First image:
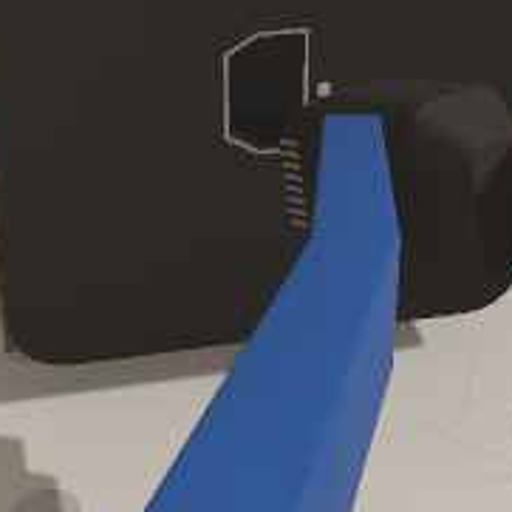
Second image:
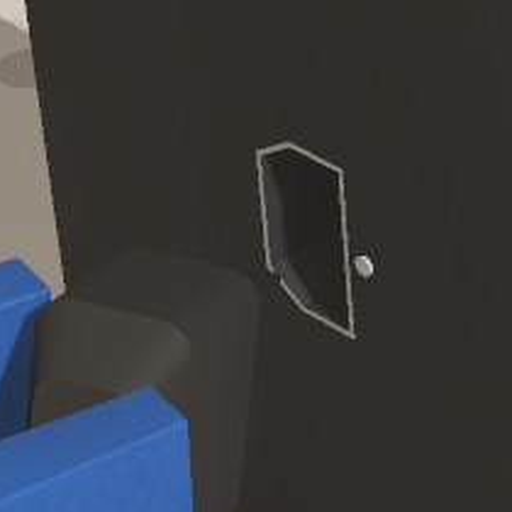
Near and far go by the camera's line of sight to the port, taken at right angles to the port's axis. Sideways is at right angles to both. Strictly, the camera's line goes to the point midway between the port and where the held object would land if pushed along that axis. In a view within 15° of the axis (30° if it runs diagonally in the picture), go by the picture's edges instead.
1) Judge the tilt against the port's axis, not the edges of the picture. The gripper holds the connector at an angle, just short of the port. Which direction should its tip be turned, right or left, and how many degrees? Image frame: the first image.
Right, 31 degrees
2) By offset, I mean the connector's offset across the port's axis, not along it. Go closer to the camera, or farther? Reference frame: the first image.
Closer.
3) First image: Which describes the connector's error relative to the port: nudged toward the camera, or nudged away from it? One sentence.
It's nudged away from the camera.
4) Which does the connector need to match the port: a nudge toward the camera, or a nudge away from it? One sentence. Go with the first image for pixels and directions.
It needs a nudge toward the camera.
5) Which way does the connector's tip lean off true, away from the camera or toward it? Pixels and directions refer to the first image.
Away
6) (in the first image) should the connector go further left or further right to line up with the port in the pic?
further left
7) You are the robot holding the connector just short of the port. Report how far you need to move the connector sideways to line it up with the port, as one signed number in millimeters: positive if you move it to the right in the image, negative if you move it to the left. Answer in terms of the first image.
-2 mm
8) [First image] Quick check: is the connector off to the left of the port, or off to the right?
It's off to the right.
